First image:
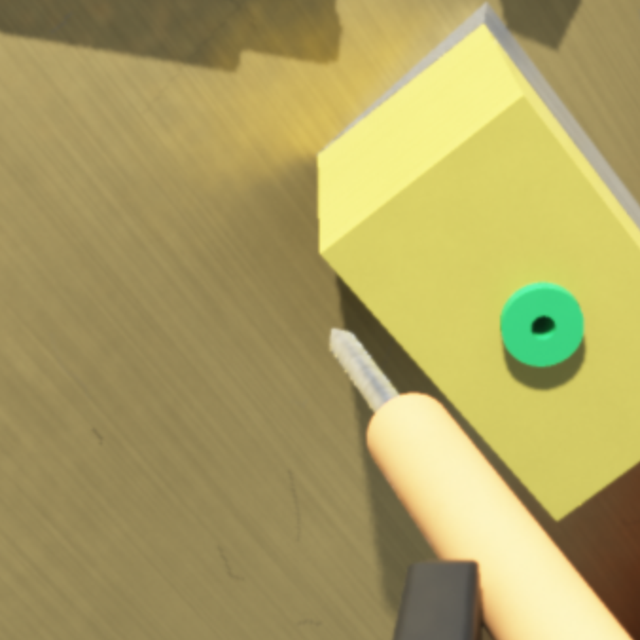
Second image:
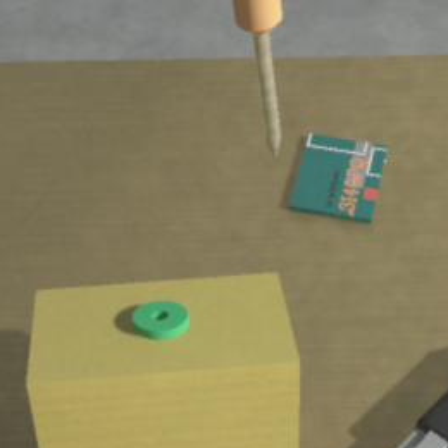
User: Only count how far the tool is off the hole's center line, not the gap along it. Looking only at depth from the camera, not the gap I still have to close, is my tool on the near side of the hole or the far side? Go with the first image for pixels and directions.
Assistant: It's on the near side.
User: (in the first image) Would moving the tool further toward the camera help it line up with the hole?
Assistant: No
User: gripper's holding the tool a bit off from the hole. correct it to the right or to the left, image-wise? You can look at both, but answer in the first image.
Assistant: to the right
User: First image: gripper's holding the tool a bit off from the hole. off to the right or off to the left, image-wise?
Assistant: to the left
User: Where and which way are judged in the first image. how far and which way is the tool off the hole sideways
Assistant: 24.9 mm left
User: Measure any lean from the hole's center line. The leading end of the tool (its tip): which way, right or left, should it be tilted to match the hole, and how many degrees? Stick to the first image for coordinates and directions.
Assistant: Right, 13°
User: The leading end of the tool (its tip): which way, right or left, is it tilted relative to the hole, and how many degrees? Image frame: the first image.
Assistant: Left, 13°
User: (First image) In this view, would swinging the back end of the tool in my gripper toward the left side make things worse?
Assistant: No
